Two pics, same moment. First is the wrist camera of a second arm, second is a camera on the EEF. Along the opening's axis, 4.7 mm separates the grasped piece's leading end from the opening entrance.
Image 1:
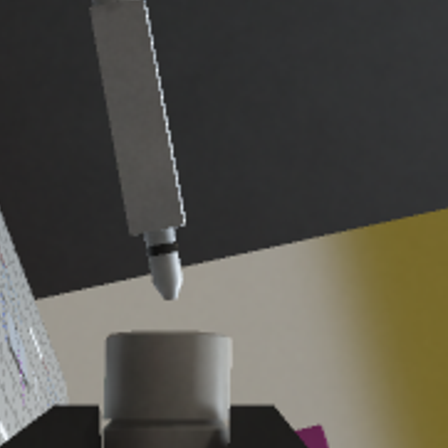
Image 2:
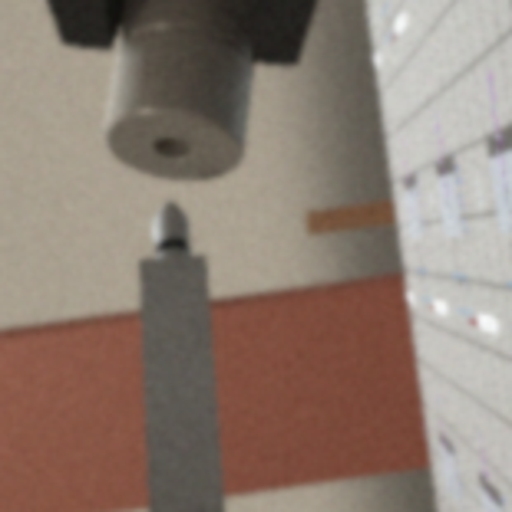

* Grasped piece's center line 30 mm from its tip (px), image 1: (129, 66)
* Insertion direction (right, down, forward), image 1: [0.00, 0.97, -0.26]
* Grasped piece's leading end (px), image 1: (171, 299)
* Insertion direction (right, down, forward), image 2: [0.08, -0.91, 0.42]
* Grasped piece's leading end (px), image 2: (170, 205)
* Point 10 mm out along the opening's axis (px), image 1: (170, 252)
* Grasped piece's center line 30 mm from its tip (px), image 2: (184, 456)
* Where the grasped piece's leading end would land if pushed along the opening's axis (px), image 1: (170, 337)
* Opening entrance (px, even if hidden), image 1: (168, 335)
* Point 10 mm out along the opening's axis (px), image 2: (160, 233)
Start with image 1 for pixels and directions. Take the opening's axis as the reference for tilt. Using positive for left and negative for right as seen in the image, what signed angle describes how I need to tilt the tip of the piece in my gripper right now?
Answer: 11°
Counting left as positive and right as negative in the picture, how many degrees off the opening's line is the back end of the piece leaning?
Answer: 11°
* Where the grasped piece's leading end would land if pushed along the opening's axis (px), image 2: (176, 166)
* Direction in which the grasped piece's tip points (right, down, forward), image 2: [-0.11, -0.82, 0.56]
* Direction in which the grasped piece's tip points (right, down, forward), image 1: [0.18, 0.98, -0.08]
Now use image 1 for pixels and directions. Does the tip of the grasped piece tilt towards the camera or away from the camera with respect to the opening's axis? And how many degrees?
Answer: Away, 10°
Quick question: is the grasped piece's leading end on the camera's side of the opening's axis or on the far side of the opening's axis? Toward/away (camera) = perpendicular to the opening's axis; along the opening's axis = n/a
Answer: Far side
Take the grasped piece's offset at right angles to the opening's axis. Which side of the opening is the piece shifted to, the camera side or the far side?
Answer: The far side, 4 mm.
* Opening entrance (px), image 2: (173, 148)
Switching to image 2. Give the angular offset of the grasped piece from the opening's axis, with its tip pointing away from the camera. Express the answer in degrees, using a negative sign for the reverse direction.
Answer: 12
